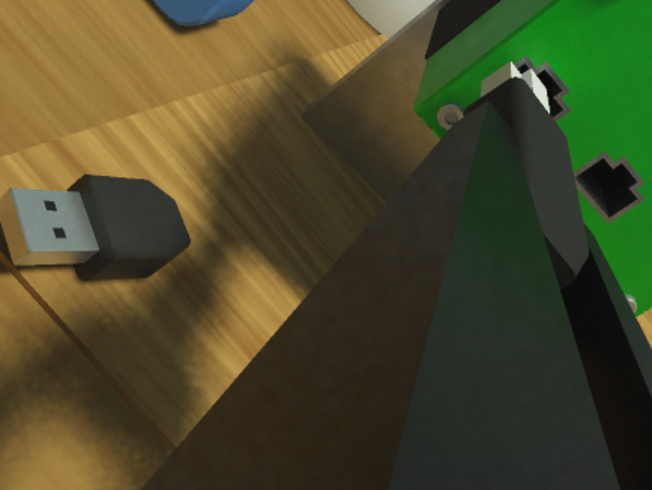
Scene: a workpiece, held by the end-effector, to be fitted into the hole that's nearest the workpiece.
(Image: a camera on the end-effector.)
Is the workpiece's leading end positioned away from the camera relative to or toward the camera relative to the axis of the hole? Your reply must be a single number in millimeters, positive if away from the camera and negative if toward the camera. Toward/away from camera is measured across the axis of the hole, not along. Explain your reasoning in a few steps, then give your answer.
Tip at [514, 94], hole at [529, 97]
Gap along the axis ≈ 2.1 mm
Pushed straight in, it lands at [514, 90]
Its miss has a component of 8.6 px toward the camera
Scale that way ≈ 4.88 px/mm
Offset = 8.6 / 4.88 = 1.8 mm
Final answer: -1.8

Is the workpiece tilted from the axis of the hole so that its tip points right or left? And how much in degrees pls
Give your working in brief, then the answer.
Tip at [514, 94]
20 mm back along its center line: [516, 139]
If it were straight, that would be at [516, 139]
The difference has a component of 0.0 px right
At about 6.14 px/mm, that's 0.0 / 6.14 = 0.0 mm
Its back end leans asin(0.0 / 20) = 0° that way
Final answer: 0°

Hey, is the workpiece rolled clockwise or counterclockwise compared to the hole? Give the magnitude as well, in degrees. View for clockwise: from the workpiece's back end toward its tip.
clockwise, 3°
